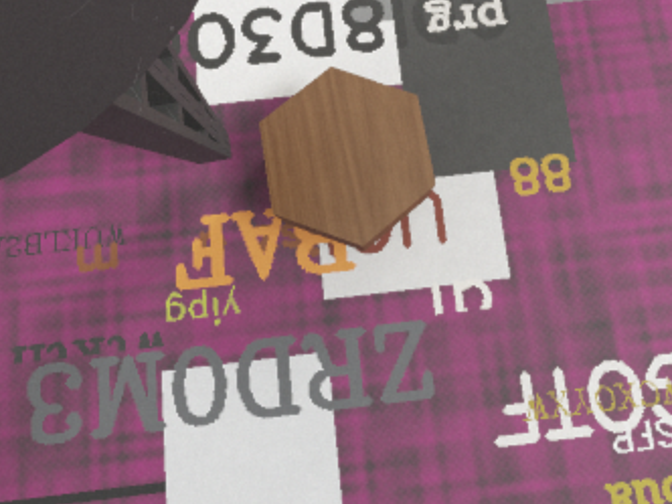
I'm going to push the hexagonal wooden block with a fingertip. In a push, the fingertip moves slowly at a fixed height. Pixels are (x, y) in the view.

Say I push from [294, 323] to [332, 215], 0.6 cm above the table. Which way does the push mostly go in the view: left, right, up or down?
up

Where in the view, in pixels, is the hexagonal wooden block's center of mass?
[348, 162]

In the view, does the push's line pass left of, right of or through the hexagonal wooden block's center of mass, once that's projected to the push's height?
Through it

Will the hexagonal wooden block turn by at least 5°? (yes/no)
no
